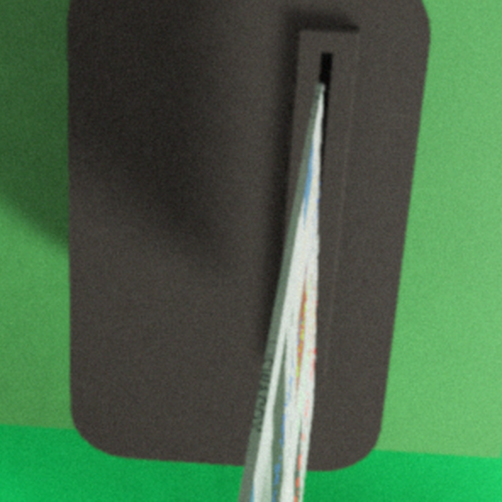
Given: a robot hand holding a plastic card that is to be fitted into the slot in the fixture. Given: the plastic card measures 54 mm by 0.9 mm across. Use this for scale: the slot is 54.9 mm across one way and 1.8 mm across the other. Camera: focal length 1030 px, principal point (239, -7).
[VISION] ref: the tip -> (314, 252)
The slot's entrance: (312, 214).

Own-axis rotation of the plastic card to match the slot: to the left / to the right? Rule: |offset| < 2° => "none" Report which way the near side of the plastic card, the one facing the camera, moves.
Right
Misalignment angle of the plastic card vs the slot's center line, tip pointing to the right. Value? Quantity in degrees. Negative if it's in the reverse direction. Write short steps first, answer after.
Tip at (314, 252)
30 mm back along its center line: (294, 396)
If it were straight, that would be at (322, 400)
The difference has a component of 28.1 px to the left
At about 8.44 px/mm, that's 28.1 / 8.44 = 3.3 mm
Its tail end leans asin(3.3 / 30) = 6° that way, so its tip points to the right
Final answer: 6
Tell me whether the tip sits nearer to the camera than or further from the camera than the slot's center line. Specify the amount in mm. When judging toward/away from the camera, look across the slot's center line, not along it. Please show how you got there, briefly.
Tip at (314, 252), slot at (312, 214)
Gap along the axis ≈ 10.1 mm
Pushed straight in, it lands at (312, 214)
Its miss has a component of 0.3 px nearer to the camera
Scale that way ≈ 5.57 px/mm
Offset = 0.3 / 5.57 = 0.1 mm
Final answer: Nearer, 0.1 mm
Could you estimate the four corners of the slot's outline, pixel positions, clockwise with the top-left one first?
(320, 55), (333, 56), (305, 356), (294, 355)
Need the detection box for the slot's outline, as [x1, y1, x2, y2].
[294, 55, 333, 356]
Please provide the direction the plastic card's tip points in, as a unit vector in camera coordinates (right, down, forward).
[0.15, -0.34, 0.93]
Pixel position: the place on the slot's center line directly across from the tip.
(315, 252)
